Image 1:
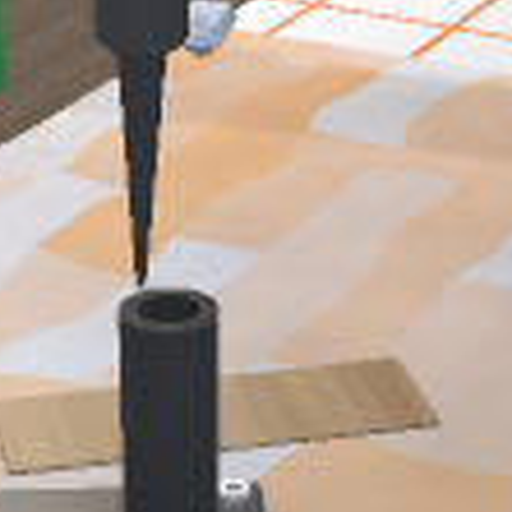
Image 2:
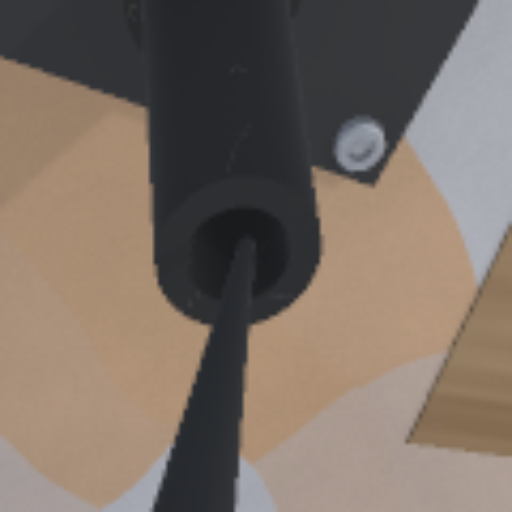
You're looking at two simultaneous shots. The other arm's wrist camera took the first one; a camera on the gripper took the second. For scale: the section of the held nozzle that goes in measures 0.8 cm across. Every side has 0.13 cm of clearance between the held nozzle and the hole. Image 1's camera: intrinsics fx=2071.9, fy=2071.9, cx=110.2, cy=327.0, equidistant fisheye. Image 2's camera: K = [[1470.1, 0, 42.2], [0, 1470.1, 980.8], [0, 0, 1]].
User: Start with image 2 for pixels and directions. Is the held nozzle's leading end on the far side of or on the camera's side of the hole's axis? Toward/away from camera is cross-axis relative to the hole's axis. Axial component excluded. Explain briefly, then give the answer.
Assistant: Image 2: tip at [246, 244], hole at [237, 256]
Image 1: tip at [140, 285], hole at [168, 309]
Let g be the gap along the axis, d the offset away from image 2's camera, and s the offset to the right in image 2
s ≈ 1.0 mm
In image 2 it looks -0.8 mm out along the axis: 0.59 g + 0.81 d = -0.8
In image 1 it looks 3.9 mm out along the axis: 0.9 g + 0.24 d + 0.37 s = 3.9
Solving: g = 5.2 mm, d = -4.8 mm
Answer: Camera's side
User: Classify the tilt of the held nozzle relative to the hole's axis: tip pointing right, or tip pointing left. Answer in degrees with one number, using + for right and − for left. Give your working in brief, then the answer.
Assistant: Tip at [246, 244]
30 mm back along its center line: [206, 447]
If it were straight, that would be at [268, 464]
The difference has a component of 59.8 px left
At about 11.67 px/mm, that's 59.8 / 11.67 = 5.1 mm
Its rear end leans asin(5.1 / 30) = 10° that way, so its tip points right
Answer: +10
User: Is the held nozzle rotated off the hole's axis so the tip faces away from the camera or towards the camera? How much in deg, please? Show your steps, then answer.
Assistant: Tip at [246, 244]
30 mm back along its center line: [206, 447]
If it were straight, that would be at [268, 464]
The difference has a component of 22.7 px towards the camera
At about 8.95 px/mm, that's 22.7 / 8.95 = 2.5 mm
Its rear end leans asin(2.5 / 30) = 5° that way, so its tip points away from the camera
Answer: 5 deg away
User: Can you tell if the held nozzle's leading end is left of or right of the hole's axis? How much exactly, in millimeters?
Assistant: 1.0 mm right
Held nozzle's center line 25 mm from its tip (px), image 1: [141, 158]
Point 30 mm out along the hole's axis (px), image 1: [166, 141]
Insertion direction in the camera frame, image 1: [0.02, 0.89, 0.45]
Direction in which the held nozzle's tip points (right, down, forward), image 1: [0.01, 0.79, 0.61]
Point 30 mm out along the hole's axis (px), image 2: [257, 466]
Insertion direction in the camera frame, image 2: [0.00, -0.88, 0.48]
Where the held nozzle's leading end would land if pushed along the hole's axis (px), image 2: [243, 211]
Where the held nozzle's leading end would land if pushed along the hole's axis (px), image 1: [141, 314]
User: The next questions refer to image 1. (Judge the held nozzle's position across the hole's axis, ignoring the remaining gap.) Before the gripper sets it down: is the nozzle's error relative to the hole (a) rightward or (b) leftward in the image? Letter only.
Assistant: b
